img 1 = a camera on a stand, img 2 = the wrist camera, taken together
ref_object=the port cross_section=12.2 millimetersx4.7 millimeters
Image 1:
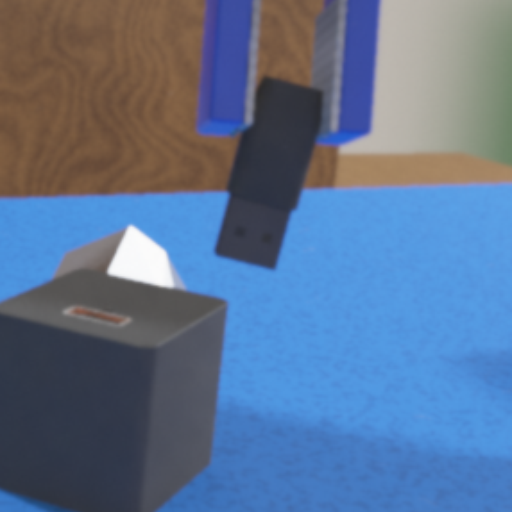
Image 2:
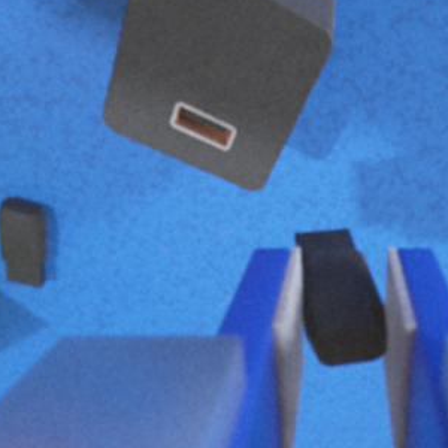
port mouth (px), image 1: (97, 316)
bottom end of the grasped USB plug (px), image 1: (244, 261)
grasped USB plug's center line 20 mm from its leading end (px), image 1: (271, 161)
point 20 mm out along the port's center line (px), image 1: (105, 222)
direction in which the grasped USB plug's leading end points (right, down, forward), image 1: [-0.26, 0.96, 0.12]
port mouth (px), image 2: (203, 126)
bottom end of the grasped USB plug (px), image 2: (321, 238)
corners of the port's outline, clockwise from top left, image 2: (179, 105), (233, 130), (225, 147), (173, 123)
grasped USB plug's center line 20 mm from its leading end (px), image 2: (336, 291)
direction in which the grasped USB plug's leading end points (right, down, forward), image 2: [-0.17, -0.54, 0.82]
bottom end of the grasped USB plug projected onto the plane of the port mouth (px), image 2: (324, 194)
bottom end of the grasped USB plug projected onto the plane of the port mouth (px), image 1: (233, 353)
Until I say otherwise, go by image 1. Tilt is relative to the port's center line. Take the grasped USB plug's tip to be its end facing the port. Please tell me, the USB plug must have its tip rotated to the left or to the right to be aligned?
To the right.
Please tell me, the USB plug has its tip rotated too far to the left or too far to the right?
Too far to the left.
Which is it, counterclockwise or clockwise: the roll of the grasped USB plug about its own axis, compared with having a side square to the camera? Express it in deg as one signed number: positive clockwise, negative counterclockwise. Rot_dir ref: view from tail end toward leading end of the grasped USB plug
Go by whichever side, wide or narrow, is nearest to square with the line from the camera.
-10
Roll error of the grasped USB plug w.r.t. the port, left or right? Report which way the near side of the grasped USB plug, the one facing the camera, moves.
right
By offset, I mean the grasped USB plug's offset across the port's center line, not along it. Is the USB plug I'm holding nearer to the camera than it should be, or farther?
It's nearer than it should be.
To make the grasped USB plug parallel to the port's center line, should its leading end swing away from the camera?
yes
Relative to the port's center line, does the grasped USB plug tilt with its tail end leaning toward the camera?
no
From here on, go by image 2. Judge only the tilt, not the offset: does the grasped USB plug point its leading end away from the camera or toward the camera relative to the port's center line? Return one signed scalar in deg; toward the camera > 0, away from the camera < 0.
-9
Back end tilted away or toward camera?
toward
